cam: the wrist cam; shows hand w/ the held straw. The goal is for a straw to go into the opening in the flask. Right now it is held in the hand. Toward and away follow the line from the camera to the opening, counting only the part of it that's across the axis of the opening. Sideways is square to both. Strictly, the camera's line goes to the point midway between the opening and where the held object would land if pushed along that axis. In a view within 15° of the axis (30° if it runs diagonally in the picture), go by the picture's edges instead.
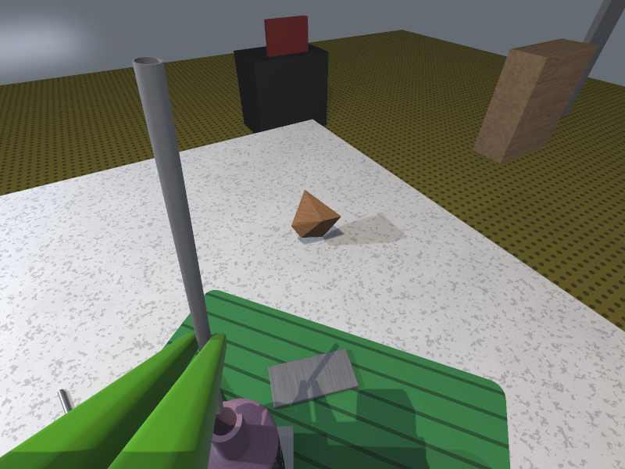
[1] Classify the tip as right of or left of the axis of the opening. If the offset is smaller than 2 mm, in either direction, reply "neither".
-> neither
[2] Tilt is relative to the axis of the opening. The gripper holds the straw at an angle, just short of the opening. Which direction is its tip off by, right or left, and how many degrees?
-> Left, 6 degrees
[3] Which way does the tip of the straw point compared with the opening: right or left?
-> Left
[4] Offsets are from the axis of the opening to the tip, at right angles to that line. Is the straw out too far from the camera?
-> No
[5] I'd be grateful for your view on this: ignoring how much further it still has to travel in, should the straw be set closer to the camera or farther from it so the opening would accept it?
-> farther
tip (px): [218, 408]
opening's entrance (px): [223, 420]
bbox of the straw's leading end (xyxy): [213, 403, 223, 414]
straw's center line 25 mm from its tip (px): [212, 381]
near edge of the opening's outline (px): [229, 432]
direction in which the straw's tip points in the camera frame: [-0.11, 0.75, 0.66]
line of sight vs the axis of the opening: 22°
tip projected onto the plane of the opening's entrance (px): [228, 429]
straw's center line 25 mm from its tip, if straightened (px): [204, 383]
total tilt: 6°
